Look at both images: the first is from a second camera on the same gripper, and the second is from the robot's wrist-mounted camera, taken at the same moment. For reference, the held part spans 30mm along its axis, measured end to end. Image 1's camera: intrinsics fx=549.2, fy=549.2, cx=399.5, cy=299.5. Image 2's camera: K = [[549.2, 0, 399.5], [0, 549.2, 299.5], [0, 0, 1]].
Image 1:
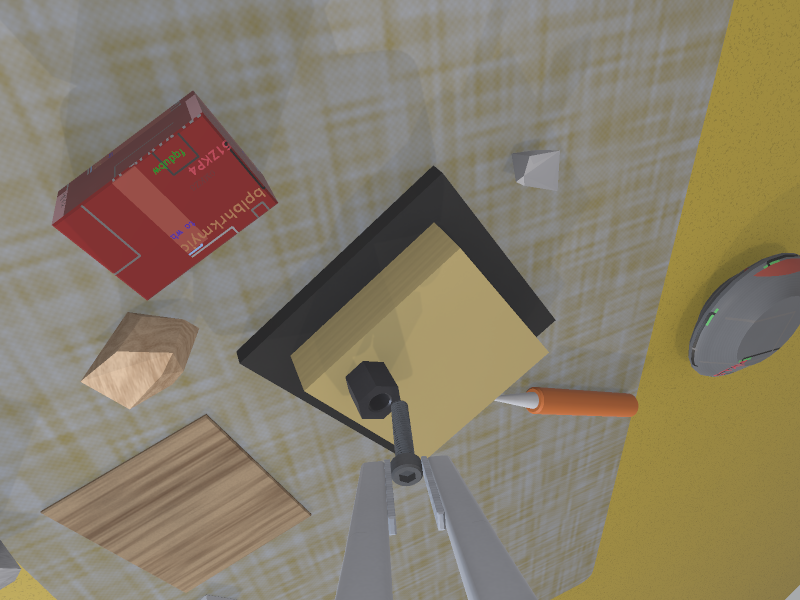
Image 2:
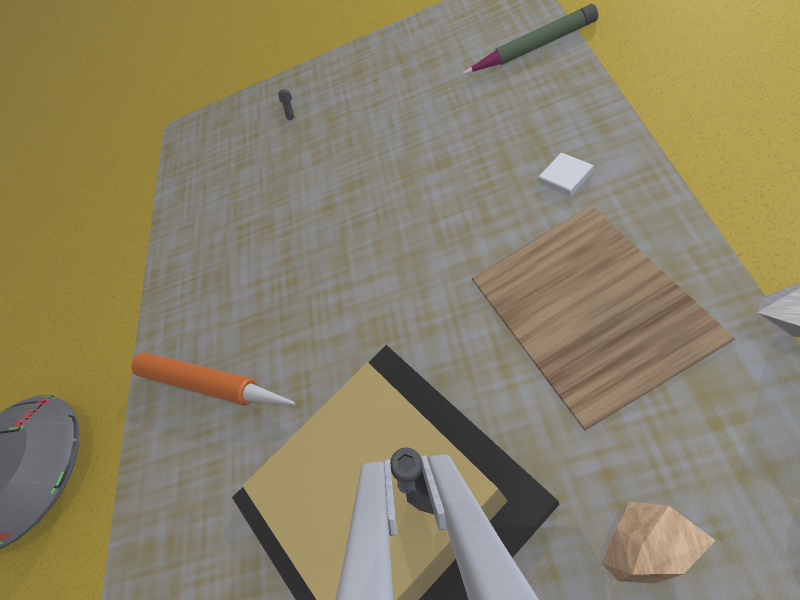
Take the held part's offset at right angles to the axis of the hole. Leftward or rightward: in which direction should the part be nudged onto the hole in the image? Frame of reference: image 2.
Rightward

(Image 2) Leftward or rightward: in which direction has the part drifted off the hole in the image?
Leftward

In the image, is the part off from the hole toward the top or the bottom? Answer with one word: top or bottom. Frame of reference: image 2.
bottom

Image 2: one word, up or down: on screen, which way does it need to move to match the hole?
up

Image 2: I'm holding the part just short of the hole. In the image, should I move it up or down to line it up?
up

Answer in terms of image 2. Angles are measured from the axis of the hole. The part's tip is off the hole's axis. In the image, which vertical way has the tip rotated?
Up

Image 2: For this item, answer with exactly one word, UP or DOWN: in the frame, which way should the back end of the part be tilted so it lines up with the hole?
UP

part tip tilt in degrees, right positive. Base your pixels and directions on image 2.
-18.5

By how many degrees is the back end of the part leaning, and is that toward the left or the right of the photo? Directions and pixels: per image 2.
18.5°, toward the right.
